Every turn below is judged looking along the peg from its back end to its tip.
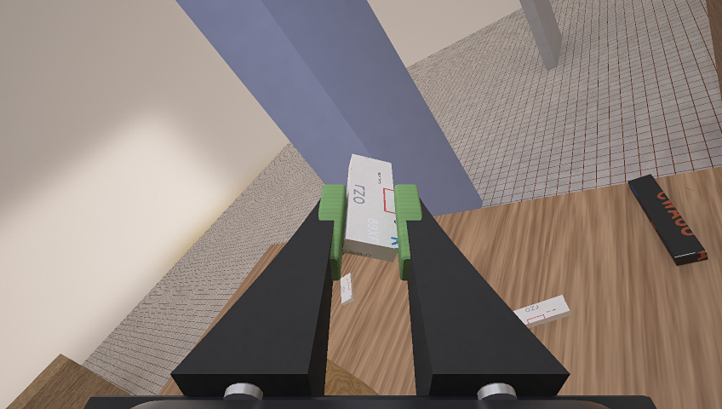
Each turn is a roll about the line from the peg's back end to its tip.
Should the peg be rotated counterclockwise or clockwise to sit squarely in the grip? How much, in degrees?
counterclockwise, 15°

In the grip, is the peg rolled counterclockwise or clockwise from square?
clockwise
